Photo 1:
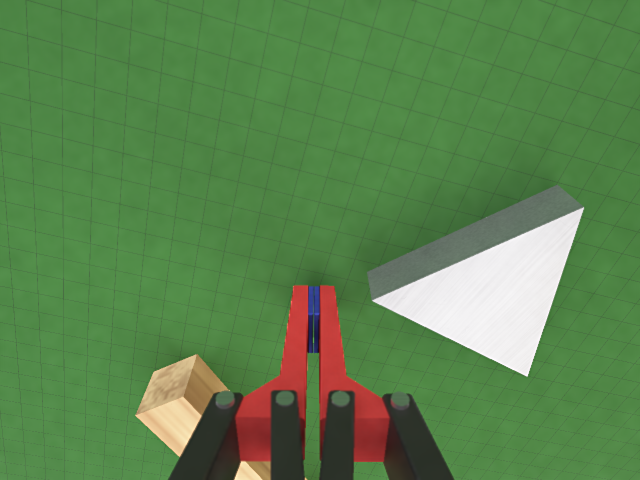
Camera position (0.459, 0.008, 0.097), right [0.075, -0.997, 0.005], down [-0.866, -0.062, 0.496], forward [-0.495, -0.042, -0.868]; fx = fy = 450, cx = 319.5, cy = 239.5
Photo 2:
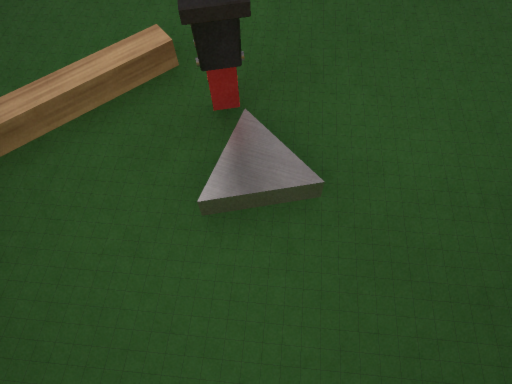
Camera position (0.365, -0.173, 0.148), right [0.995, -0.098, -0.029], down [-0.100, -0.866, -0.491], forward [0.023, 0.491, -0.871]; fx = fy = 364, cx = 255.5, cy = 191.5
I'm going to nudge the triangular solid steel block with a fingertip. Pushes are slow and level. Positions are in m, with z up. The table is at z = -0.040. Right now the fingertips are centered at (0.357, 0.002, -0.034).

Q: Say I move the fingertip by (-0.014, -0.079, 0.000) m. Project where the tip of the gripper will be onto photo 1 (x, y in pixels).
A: (515, 345)

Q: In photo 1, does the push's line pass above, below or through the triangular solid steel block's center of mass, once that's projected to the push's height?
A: Below it

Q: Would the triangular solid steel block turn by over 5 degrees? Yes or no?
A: Yes
